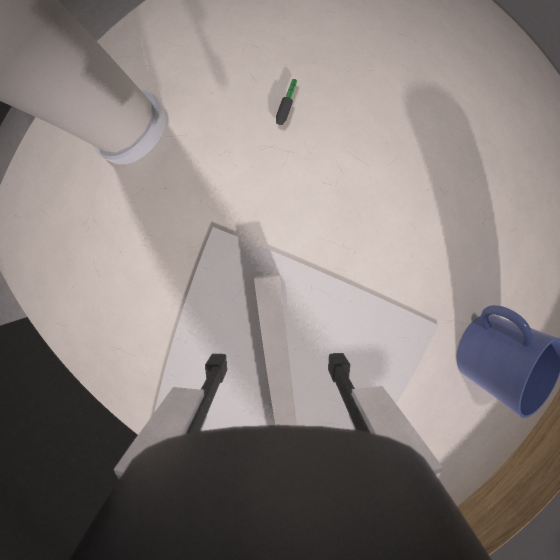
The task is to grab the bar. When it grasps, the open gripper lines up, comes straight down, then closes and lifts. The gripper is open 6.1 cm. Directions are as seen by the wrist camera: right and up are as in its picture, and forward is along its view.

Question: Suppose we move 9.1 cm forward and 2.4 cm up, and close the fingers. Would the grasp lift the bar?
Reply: Yes
